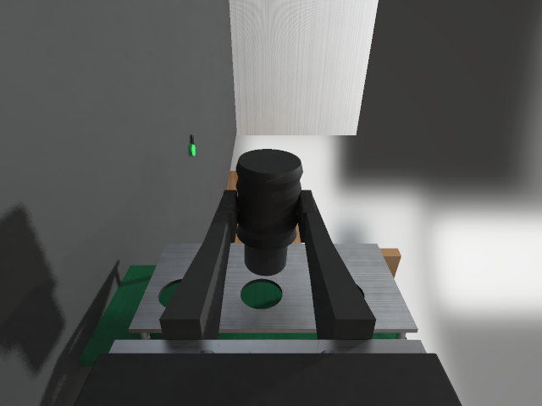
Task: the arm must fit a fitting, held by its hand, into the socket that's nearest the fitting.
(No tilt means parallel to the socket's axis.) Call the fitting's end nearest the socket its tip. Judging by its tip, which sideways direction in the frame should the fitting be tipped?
Right
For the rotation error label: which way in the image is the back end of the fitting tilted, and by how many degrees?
Right, 2°
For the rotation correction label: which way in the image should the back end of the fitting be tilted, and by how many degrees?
Left, 2°
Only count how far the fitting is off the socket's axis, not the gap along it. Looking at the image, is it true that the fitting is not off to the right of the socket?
No
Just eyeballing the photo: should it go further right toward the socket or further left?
It should go further left.
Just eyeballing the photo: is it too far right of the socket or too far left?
It's too far right.
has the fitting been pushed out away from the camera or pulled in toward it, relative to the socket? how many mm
pushed out away from the camera, 5.2 mm
